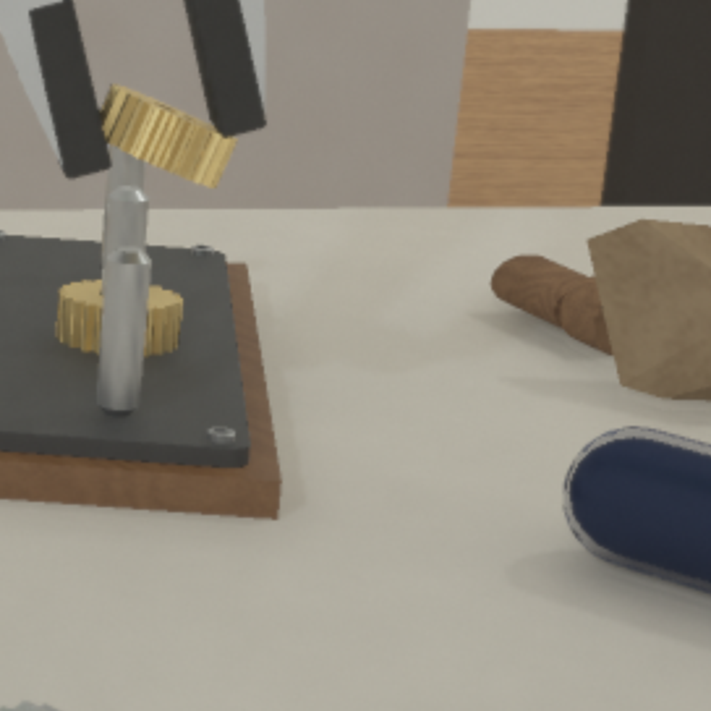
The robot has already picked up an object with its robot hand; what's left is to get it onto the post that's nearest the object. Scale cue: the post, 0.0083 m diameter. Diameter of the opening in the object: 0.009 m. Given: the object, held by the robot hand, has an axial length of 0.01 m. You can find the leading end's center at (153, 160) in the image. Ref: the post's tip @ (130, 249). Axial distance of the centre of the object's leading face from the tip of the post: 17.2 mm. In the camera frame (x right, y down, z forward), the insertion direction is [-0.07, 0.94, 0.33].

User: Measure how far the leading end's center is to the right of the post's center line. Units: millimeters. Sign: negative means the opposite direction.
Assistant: +3
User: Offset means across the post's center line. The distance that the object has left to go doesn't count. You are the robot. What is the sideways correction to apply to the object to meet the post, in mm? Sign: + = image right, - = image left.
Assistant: -3 mm
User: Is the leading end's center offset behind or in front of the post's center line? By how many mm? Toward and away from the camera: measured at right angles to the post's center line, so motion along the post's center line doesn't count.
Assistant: In front, 1 mm
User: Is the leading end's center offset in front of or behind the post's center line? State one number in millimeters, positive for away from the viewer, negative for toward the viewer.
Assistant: -1
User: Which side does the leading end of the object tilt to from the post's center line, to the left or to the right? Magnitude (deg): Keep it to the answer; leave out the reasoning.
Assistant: Left, 19 deg
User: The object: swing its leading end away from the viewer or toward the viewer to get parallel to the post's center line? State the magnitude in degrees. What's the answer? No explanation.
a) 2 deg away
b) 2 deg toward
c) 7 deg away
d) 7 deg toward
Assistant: c
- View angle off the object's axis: 86 deg
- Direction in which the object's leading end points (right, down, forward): [-0.40, 0.89, 0.22]
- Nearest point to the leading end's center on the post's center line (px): (137, 158)
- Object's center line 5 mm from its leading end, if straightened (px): (155, 133)
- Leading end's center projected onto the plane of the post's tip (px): (145, 251)
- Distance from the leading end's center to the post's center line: 3 mm
